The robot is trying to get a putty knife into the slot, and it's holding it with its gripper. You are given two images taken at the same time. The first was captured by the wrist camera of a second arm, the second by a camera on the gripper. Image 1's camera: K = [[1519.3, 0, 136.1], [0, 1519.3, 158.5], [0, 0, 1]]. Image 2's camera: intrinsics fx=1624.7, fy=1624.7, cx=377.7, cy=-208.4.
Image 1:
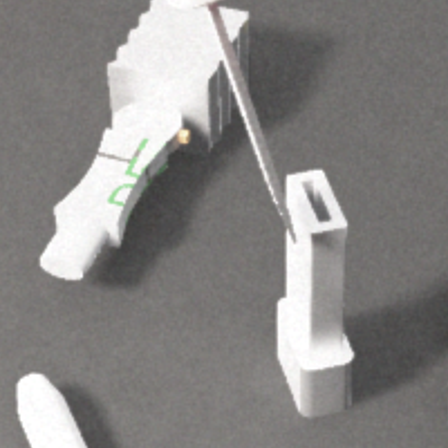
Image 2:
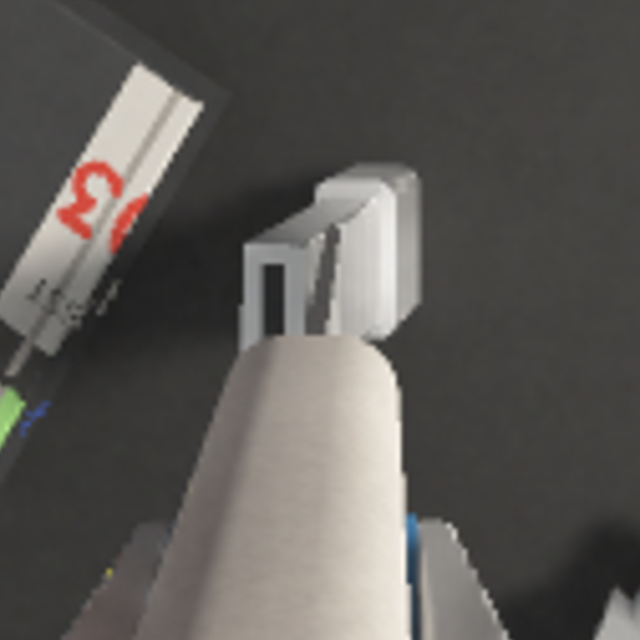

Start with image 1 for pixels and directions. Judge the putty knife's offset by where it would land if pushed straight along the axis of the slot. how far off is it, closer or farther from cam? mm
closer, 7.3 mm
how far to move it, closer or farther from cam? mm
farther, 7.3 mm
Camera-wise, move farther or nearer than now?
Farther
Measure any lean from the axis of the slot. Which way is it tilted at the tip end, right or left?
right
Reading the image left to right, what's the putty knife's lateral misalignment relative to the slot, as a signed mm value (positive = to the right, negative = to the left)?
-5.4 mm
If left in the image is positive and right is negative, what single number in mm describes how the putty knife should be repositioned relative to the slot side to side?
-5.4 mm
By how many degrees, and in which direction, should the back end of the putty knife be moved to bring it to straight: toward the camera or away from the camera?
4.4°, away from the camera
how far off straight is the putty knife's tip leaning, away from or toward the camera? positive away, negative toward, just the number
+4.4°
